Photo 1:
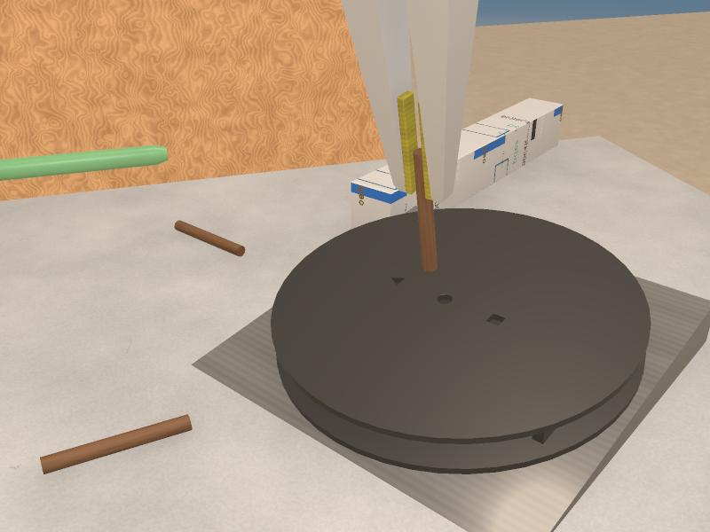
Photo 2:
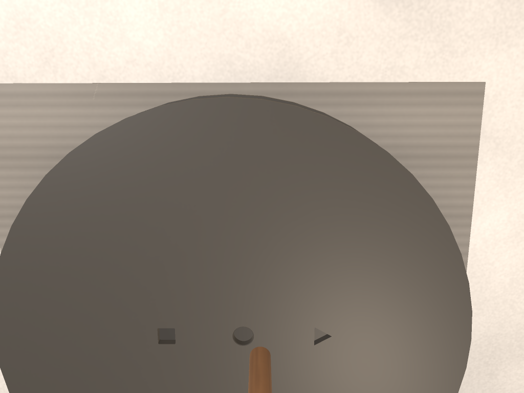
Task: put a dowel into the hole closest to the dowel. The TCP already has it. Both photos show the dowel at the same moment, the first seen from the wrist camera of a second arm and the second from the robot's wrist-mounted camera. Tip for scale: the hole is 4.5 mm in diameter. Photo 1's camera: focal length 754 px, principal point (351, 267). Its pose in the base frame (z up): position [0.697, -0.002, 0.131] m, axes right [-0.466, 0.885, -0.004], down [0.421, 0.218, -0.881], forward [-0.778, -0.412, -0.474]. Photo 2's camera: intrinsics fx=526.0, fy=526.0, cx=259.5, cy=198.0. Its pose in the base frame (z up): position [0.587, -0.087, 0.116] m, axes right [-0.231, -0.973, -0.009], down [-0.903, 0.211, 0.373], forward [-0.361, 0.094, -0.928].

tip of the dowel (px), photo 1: (429, 267)
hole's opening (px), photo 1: (444, 299)
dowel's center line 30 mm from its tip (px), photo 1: (423, 174)
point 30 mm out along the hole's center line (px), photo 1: (442, 208)
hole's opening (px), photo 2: (243, 336)
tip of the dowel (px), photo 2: (260, 356)
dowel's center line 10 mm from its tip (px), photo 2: (260, 383)
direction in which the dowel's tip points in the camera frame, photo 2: [0.00, -0.21, 0.98]
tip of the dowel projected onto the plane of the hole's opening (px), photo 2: (260, 330)
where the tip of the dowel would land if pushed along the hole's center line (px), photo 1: (431, 296)
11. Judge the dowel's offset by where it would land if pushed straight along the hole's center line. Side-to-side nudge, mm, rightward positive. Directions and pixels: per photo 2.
-3.8 mm
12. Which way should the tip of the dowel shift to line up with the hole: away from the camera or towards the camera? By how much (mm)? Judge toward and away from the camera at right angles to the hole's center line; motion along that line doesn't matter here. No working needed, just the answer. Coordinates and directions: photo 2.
away, 1.5 mm
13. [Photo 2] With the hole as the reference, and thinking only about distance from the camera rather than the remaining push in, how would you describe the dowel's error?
Closer to the camera than the target
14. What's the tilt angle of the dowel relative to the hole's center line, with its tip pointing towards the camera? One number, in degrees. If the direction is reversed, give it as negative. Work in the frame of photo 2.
-2
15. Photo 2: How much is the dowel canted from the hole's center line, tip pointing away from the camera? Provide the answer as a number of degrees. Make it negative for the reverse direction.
2
